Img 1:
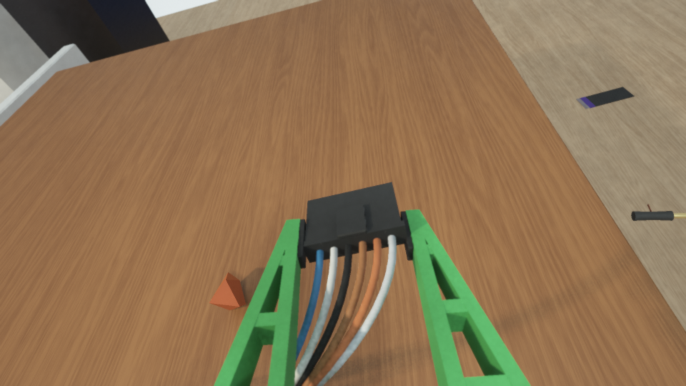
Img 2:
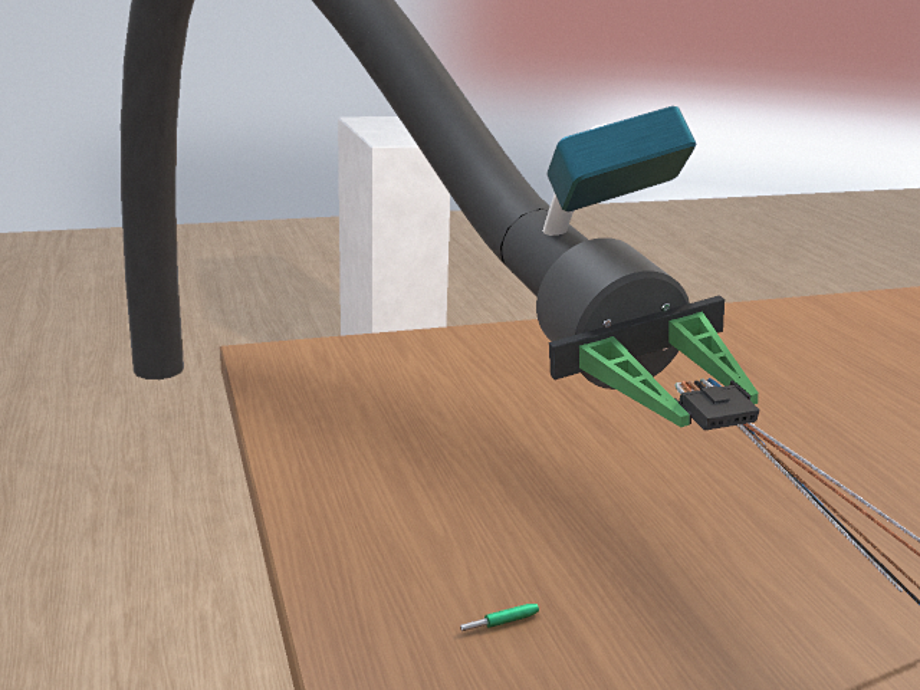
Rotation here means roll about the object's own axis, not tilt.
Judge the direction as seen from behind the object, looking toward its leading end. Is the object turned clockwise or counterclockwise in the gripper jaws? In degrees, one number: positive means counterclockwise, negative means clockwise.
+10
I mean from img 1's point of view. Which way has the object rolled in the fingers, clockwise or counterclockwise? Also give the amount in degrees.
Counterclockwise, 10°
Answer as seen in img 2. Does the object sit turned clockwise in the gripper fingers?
Yes
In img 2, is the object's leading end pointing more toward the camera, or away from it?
Toward
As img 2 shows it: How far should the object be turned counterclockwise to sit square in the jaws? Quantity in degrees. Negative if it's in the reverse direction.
+10
